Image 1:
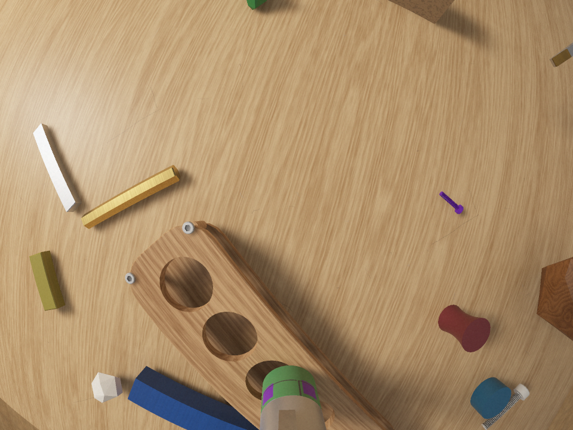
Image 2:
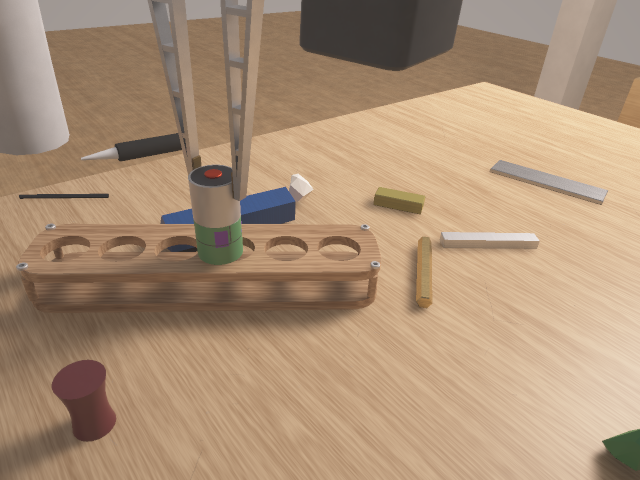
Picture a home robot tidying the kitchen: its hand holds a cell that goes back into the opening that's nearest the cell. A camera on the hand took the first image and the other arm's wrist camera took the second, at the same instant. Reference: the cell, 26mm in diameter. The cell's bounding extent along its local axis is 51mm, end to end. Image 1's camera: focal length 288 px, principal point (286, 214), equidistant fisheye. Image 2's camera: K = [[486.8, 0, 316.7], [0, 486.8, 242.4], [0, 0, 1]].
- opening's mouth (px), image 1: (272, 382)
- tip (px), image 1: (289, 386)
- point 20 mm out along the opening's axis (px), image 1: (270, 406)
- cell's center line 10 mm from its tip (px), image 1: (290, 398)
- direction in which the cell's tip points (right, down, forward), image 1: [-0.04, -0.01, 1.00]
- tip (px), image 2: (220, 251)
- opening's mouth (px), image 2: (232, 248)
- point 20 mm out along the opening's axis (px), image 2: (230, 219)
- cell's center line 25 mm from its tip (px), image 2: (217, 215)
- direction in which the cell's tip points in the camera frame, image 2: [-0.04, 0.82, 0.58]
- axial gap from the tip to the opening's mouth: 1.3 mm
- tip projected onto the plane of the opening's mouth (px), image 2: (220, 253)
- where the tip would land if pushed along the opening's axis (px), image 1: (288, 385)
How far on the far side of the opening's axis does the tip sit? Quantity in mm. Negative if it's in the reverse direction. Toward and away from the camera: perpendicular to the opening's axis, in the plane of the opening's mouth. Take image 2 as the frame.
-4.7
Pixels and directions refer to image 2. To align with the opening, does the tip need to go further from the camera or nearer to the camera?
further
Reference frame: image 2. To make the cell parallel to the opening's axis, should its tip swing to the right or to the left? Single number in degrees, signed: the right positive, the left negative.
-1
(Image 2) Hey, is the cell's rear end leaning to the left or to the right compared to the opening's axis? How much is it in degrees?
1 deg left
